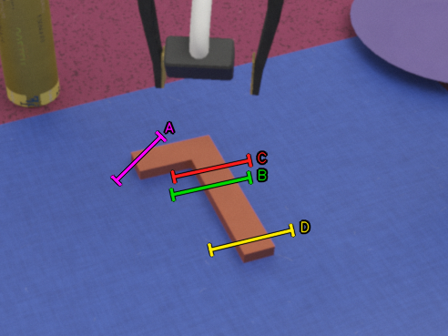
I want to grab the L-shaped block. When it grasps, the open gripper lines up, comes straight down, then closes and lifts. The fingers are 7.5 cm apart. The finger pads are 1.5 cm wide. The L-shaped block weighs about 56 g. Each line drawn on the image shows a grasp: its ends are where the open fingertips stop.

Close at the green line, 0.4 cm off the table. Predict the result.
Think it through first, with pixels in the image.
Open fingertips: (172, 194) and (249, 177)
Way in: clear.
The fingers overlap it by 0.7 cm from their tips.
Width at the pads: 2.7 cm
Once gripped, the pads press on it head-on.
Weight: about 56 g
Center of mass: (209, 186), 1.0 cm horizontally from the middle of where it's gripped
The pads can hold that.
Answer: It's held firmly, and lifts cleanly.
